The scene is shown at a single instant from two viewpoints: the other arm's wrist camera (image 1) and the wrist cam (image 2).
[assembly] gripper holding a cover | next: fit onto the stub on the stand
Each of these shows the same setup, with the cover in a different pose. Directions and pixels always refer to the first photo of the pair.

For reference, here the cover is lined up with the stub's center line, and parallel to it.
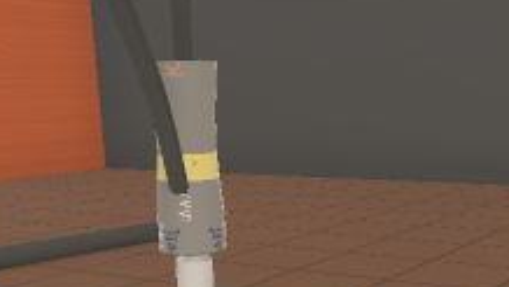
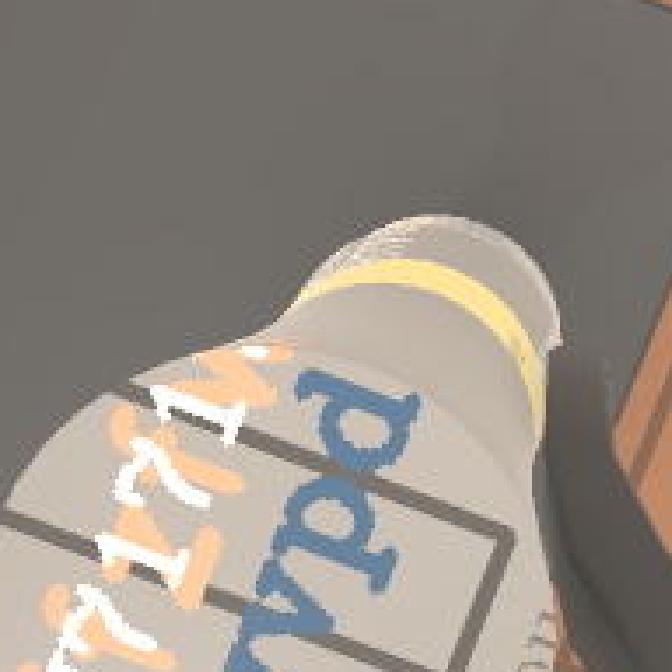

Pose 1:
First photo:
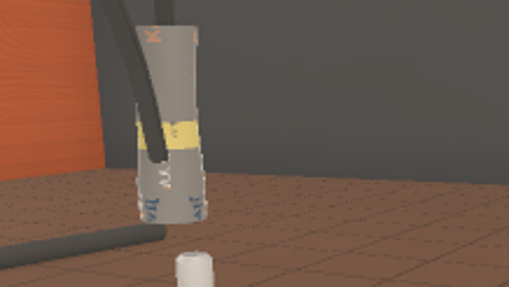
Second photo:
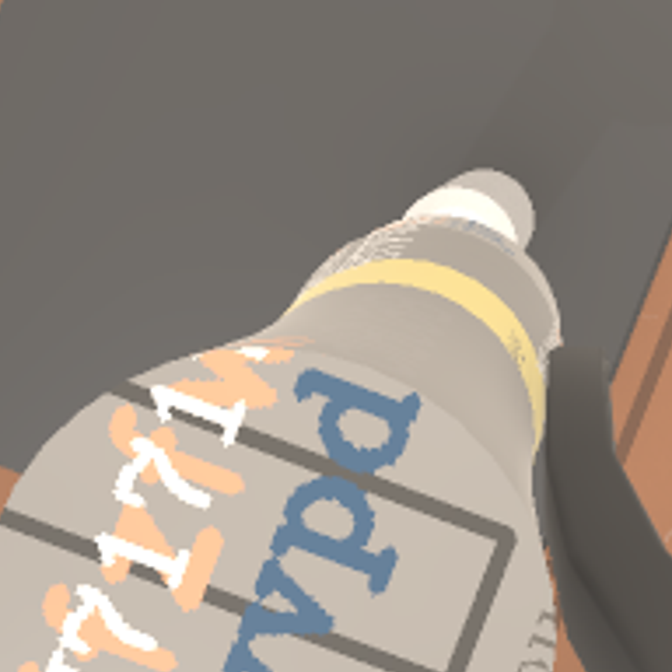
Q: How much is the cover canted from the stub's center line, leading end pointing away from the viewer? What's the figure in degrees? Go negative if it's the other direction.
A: 2
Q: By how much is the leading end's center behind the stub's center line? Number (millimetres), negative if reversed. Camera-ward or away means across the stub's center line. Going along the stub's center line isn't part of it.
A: 2.0
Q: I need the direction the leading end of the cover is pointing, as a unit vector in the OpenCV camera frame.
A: [0.01, 0.94, 0.33]

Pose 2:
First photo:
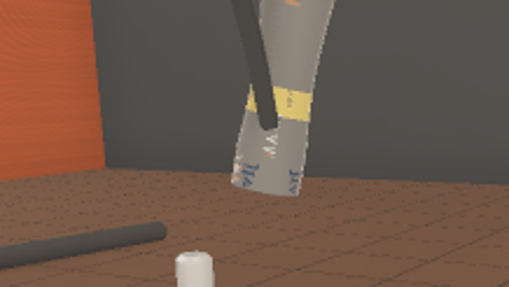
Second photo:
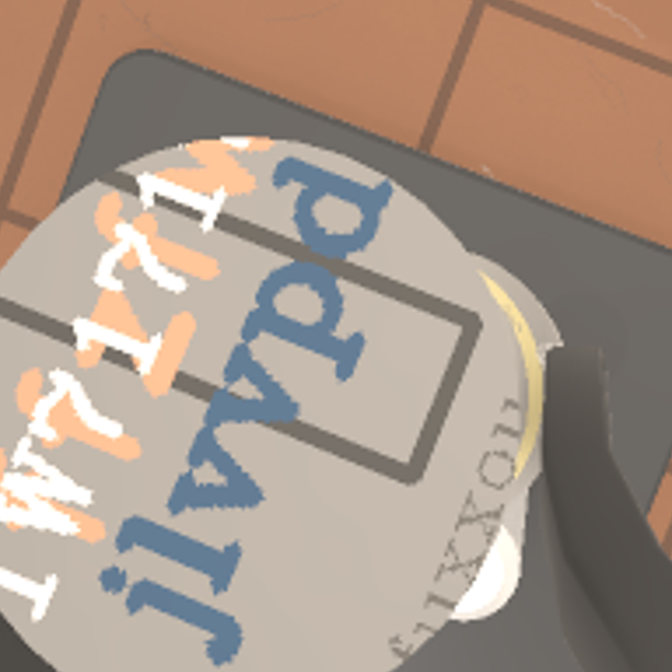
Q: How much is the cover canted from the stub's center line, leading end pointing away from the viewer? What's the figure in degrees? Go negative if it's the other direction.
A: 1
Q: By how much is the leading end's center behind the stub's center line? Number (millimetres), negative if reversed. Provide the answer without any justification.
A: -7.9
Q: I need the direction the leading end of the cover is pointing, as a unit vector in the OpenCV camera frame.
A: [-0.19, 0.94, 0.30]

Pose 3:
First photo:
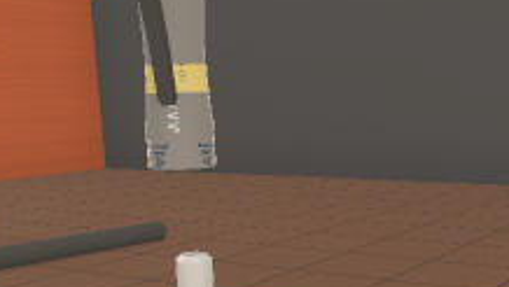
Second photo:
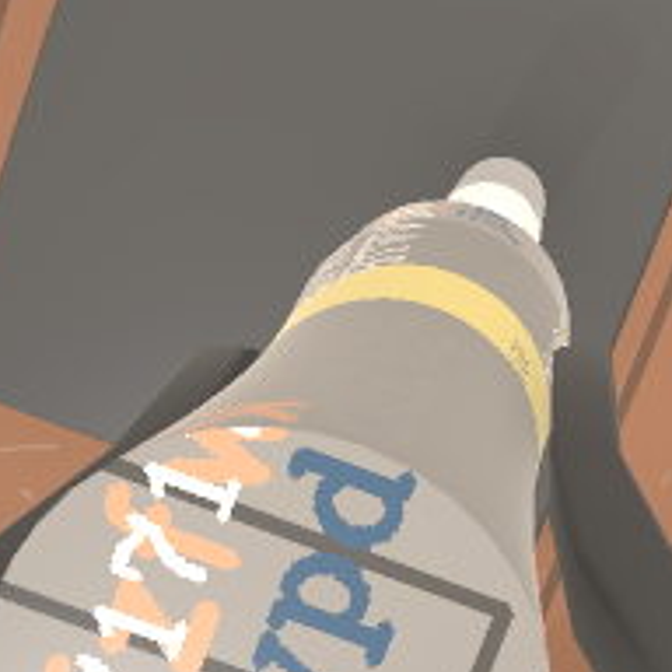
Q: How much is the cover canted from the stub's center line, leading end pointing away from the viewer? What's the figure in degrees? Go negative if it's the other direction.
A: -1
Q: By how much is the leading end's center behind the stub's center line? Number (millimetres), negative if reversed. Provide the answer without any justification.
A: 2.2
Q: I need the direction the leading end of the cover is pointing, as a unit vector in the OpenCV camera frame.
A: [0.02, 0.96, 0.29]
